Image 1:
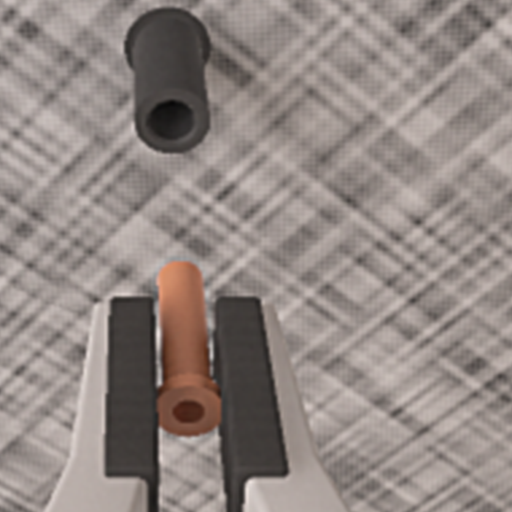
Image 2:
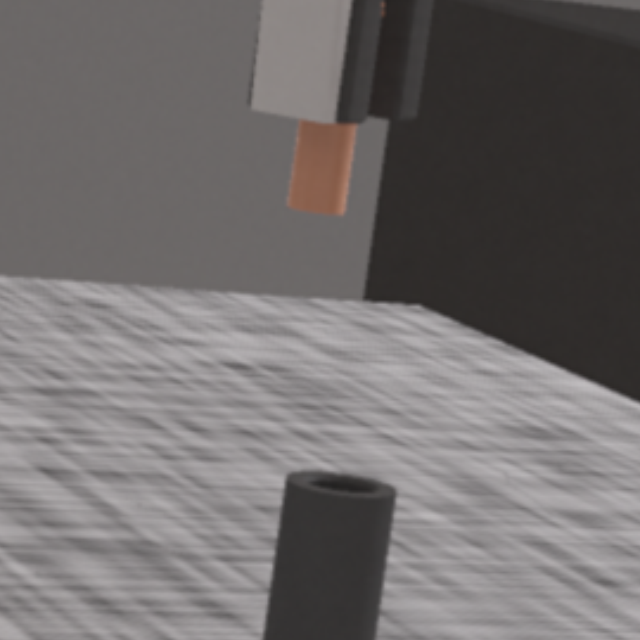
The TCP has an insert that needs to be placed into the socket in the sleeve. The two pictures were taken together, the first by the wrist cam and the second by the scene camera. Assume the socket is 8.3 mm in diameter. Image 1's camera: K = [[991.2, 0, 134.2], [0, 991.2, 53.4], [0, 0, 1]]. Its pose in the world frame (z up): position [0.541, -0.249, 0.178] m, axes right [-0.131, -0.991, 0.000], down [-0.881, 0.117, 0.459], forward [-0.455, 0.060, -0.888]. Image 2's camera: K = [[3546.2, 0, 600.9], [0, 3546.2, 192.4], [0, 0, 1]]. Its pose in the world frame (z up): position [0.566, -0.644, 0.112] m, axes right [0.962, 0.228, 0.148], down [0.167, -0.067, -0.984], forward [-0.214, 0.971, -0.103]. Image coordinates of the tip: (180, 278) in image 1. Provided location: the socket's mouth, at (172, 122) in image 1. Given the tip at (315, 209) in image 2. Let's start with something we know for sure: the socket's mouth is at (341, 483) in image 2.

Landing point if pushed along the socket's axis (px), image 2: (278, 470)
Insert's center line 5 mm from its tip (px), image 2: (321, 168)
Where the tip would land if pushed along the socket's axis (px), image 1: (173, 161)
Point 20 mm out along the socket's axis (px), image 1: (176, 188)

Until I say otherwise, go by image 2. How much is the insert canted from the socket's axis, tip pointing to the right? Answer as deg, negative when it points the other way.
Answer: 0
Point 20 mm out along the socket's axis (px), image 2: (365, 319)

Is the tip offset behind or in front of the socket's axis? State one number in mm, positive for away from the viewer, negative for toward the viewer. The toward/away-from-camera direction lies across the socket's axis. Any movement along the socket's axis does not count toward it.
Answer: +3.1

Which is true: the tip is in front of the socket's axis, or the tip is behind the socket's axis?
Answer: Behind

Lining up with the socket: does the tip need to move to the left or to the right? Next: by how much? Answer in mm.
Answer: Right, 7.6 mm

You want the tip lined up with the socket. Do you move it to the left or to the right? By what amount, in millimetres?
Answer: Right, 7.6 mm
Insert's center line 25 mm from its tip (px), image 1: (188, 407)
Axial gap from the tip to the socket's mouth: 31.8 mm

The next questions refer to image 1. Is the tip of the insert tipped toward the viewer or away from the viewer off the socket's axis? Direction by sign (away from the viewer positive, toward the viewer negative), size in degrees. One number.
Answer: 0
